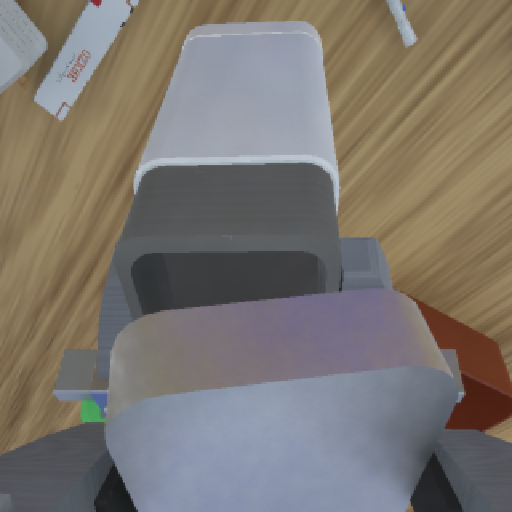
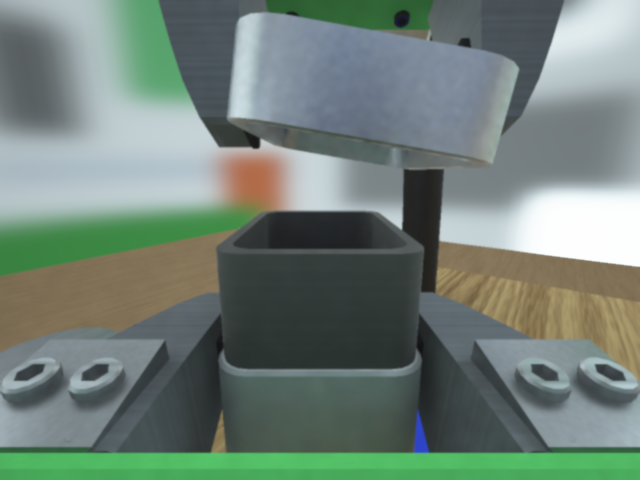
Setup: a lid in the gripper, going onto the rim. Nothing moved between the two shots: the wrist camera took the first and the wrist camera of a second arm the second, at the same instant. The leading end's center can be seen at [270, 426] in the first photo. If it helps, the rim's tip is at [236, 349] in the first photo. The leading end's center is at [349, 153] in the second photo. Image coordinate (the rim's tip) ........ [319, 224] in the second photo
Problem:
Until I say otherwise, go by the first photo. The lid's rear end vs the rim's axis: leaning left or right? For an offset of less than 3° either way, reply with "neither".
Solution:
right
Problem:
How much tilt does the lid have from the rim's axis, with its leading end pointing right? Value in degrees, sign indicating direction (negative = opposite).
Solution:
-9.5
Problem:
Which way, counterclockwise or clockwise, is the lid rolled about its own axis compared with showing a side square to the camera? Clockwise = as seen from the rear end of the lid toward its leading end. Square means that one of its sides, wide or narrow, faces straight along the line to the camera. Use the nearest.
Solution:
clockwise
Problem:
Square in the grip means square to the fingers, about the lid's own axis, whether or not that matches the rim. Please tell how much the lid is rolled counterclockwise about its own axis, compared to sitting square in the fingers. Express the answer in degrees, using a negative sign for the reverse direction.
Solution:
+0.1
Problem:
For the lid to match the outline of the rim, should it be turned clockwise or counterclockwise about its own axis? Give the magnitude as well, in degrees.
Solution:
counterclockwise, 1.2°
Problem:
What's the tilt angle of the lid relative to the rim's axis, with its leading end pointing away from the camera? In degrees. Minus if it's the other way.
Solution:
+1.3
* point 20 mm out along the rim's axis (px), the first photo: [228, 444]
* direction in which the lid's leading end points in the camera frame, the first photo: [-0.13, -0.74, 0.66]
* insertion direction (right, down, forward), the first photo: [0.04, -0.76, 0.65]
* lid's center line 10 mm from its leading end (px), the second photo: [358, 105]
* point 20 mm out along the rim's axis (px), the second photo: [319, 134]
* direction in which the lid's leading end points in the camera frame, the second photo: [-0.17, 0.96, 0.21]
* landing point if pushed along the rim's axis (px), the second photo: [347, 225]
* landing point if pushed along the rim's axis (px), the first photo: [271, 351]
